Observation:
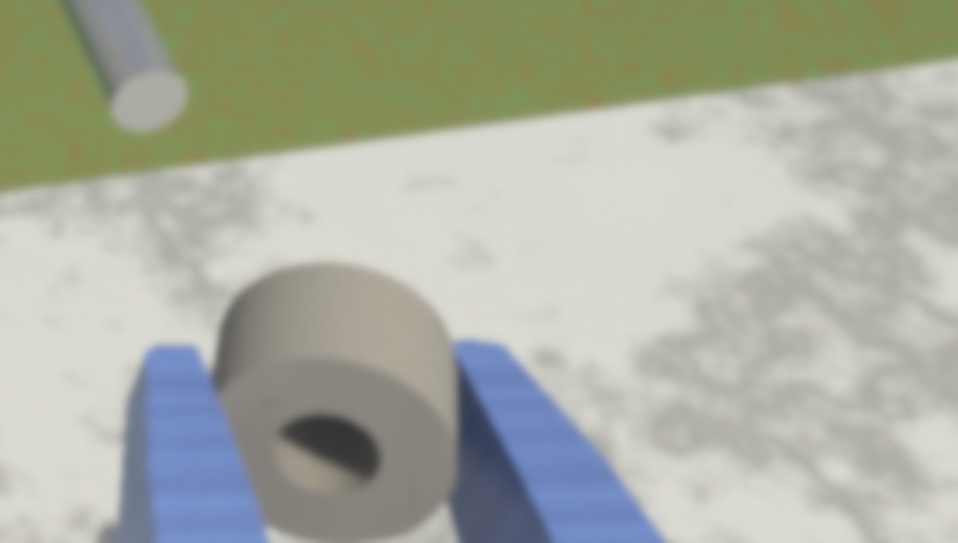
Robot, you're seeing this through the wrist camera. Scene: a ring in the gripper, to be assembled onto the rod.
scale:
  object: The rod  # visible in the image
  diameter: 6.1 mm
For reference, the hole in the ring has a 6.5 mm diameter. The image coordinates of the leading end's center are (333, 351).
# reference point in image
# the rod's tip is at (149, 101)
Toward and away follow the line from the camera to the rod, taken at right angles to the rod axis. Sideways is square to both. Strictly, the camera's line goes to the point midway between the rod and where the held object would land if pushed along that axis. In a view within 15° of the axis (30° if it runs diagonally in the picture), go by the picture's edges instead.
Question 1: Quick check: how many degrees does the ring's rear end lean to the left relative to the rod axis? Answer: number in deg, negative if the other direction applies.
19
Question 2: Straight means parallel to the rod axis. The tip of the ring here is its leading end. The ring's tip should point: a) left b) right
a
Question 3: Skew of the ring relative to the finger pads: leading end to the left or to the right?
Right
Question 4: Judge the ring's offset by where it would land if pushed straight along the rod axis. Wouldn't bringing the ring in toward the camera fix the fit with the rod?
Yes
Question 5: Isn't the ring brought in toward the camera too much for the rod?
No
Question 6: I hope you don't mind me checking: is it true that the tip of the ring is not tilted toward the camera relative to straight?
Yes
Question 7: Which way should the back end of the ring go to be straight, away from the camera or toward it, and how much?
Away from the camera, 19 degrees.
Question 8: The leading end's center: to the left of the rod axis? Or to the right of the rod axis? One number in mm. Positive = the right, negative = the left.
3.5
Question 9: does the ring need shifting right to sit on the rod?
no
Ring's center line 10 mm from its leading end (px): (326, 449)
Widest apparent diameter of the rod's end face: 78 px
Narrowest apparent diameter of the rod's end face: 55 px
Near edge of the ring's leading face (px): (301, 260)
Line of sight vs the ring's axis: 38 degrees
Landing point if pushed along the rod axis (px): (201, 104)
